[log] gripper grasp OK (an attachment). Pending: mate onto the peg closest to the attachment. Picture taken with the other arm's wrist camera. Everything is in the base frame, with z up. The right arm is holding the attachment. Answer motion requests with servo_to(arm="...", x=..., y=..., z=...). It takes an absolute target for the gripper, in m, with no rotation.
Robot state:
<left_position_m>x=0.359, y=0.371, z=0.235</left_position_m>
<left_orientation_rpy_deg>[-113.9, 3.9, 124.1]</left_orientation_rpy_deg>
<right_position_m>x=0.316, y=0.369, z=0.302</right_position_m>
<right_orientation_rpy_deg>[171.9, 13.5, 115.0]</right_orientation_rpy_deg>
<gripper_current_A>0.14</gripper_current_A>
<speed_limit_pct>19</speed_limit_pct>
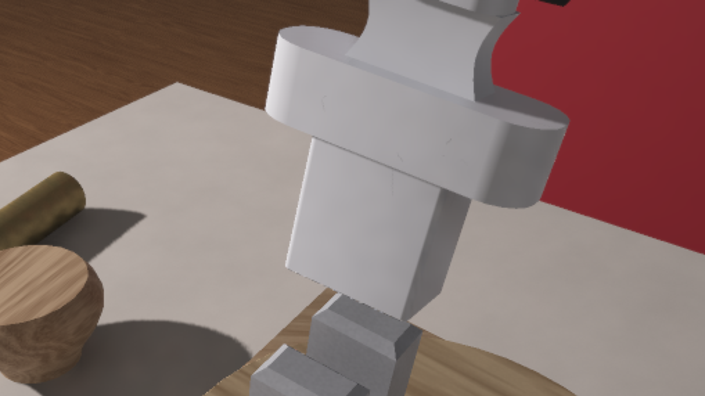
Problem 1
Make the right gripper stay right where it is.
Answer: servo_to(arm="right", x=0.316, y=0.369, z=0.302)
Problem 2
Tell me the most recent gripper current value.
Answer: 0.14 A
